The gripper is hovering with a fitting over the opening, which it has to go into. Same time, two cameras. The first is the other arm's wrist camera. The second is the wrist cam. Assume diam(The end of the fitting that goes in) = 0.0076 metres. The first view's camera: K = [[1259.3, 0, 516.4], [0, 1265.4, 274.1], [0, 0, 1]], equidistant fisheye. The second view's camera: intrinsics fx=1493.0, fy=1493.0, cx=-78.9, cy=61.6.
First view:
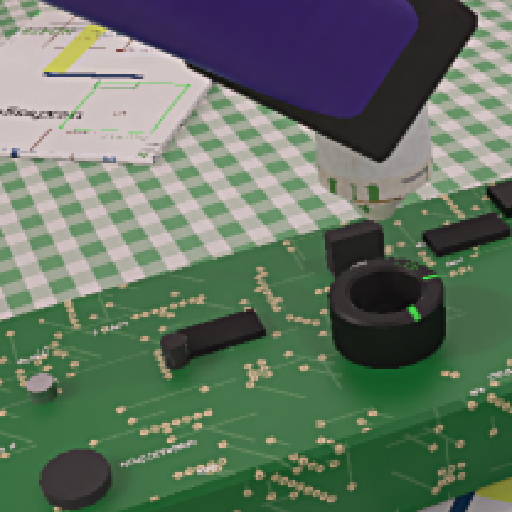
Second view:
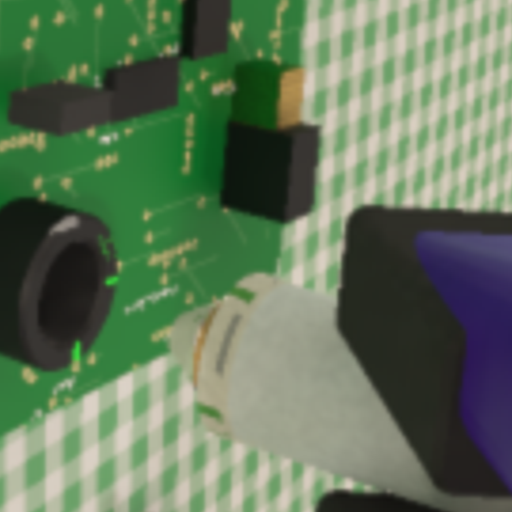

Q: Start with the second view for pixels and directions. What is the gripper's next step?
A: It's lined up and straight, so slide it straight in.
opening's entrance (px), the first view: [385, 288]
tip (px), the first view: [378, 212]
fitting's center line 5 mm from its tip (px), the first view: [375, 173]
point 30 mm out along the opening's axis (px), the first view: [368, 52]
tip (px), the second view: [180, 334]
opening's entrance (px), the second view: [73, 294]
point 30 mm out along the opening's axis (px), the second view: [420, 410]
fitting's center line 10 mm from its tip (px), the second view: [296, 373]
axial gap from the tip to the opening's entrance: 10.6 mm
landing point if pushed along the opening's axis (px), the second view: [71, 297]
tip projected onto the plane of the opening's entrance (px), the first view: [384, 290]
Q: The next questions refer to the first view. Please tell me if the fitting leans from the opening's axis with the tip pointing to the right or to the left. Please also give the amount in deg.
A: 0.3 degrees left
